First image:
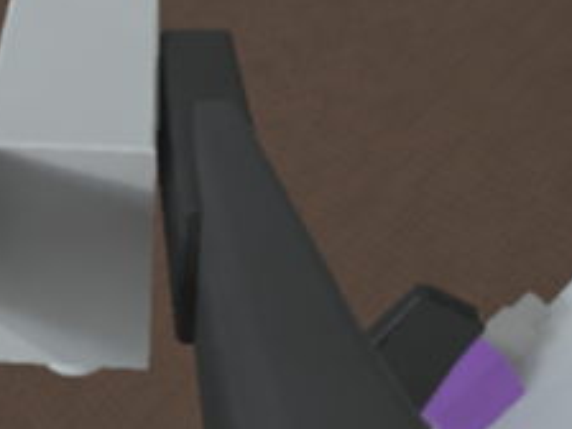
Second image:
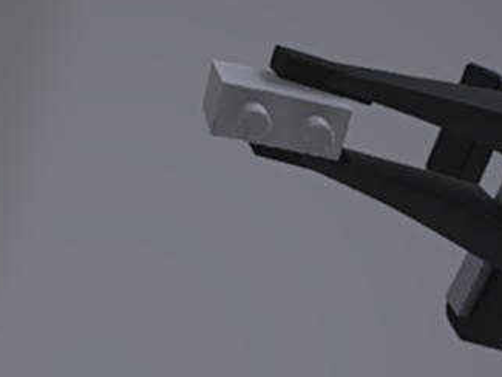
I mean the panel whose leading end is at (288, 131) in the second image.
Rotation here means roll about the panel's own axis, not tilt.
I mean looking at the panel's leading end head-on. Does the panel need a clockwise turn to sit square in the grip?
yes
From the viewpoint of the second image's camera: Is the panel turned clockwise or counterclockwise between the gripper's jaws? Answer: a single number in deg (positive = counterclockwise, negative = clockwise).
4
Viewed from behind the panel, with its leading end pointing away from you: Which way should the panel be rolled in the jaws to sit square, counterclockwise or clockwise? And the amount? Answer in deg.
counterclockwise, 4 degrees
